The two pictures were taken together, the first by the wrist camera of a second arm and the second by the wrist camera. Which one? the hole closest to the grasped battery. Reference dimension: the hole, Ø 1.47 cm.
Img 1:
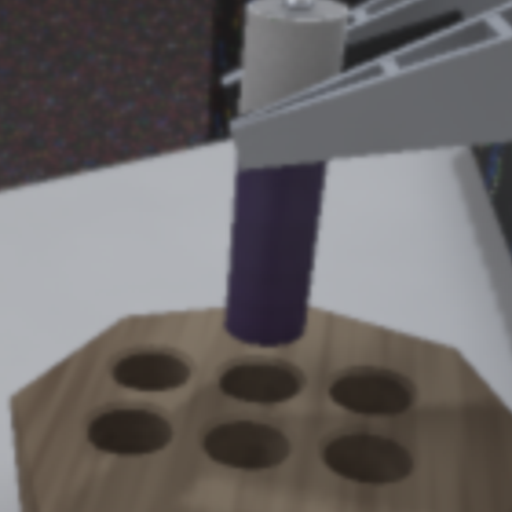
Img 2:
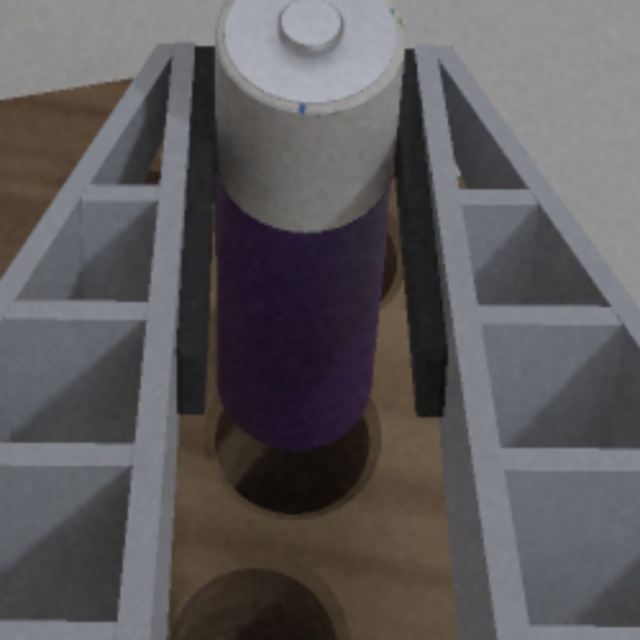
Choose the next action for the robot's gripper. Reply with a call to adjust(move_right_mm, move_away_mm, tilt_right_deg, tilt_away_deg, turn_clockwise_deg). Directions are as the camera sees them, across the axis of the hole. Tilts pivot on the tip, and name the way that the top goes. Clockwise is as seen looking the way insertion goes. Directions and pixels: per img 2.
adjust(0.0, 0.0, 0, 0, 0)
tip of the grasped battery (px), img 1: x=264, y=328
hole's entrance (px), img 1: x=259, y=378
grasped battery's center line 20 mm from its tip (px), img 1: x=276, y=215
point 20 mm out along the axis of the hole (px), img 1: x=269, y=274
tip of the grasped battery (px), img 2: x=294, y=378
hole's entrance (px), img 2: x=292, y=434
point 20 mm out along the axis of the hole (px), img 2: x=296, y=318
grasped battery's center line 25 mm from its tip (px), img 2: x=301, y=222
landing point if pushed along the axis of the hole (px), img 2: x=292, y=433
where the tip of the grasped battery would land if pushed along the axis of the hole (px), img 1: x=259, y=378
